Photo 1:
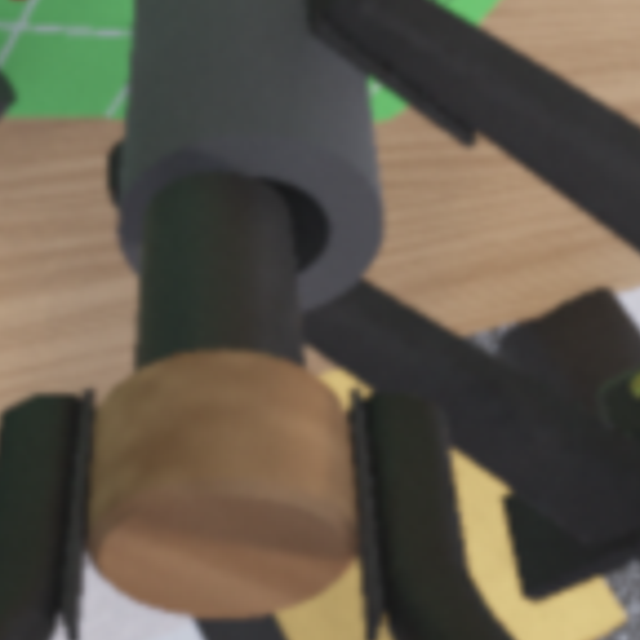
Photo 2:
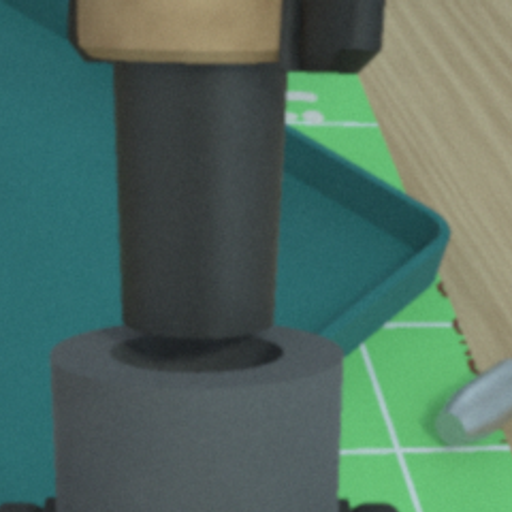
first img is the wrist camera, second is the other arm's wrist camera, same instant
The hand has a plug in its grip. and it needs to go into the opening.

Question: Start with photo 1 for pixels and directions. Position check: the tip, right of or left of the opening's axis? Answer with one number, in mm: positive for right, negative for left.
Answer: -4

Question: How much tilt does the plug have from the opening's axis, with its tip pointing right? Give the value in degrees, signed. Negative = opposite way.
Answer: -1

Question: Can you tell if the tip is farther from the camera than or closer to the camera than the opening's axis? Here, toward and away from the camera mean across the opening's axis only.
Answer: Closer

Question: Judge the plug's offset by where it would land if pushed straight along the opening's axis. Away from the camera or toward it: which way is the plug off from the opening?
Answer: toward
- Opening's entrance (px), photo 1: (250, 233)
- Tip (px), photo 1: (216, 224)
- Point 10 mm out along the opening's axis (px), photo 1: (252, 305)
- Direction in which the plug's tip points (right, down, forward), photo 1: [-0.02, -0.76, 0.65]
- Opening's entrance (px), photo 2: (196, 351)
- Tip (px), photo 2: (197, 320)
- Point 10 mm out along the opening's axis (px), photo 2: (196, 246)
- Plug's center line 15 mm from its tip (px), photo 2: (199, 164)
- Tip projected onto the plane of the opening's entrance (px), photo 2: (197, 339)
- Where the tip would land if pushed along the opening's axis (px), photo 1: (216, 210)
